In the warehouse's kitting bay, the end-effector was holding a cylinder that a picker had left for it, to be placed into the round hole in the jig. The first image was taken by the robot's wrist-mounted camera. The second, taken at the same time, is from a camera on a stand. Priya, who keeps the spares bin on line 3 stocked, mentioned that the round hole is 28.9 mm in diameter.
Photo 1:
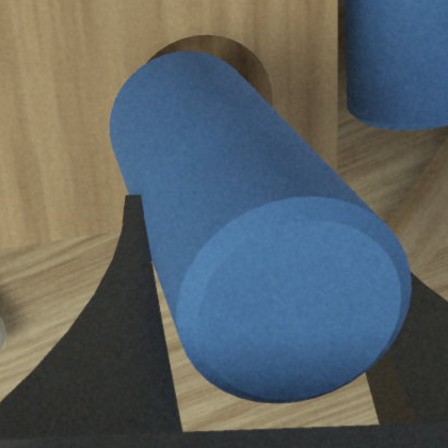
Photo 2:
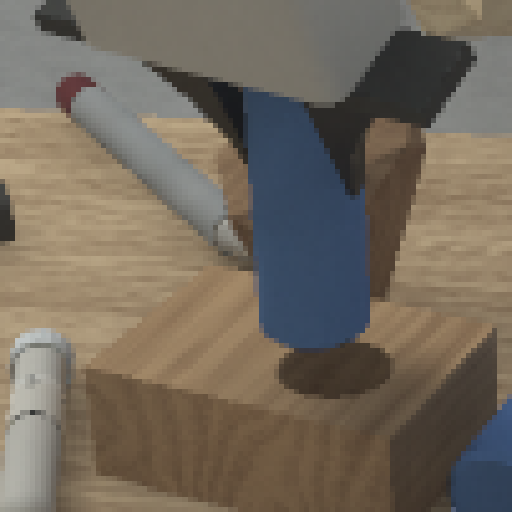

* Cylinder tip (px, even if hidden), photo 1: (180, 121)
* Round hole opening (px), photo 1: (199, 108)
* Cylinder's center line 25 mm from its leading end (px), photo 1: (208, 167)
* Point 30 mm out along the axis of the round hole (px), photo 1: (236, 159)
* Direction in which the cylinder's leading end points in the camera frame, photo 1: [-0.05, -0.43, 0.90]
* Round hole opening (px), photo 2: (334, 368)
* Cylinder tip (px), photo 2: (315, 327)
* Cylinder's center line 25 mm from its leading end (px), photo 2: (310, 235)
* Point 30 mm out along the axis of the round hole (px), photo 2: (329, 258)
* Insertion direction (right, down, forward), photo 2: [0.00, 0.87, 0.48]
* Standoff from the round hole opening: 9.5 mm
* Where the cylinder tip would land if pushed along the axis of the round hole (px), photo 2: (317, 361)
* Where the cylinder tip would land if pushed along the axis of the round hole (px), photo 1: (171, 106)
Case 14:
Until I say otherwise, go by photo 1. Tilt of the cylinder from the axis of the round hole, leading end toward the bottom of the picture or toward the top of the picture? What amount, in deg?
0.0 degrees
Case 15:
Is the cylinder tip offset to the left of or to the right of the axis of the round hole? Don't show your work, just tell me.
Left
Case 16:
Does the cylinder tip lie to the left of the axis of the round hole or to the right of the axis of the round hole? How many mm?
5.7 mm left
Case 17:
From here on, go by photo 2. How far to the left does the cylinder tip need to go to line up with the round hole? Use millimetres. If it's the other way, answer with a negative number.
-4.2
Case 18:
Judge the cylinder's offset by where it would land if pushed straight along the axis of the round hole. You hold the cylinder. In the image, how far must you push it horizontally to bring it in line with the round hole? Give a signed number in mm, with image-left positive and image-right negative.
-4.2 mm
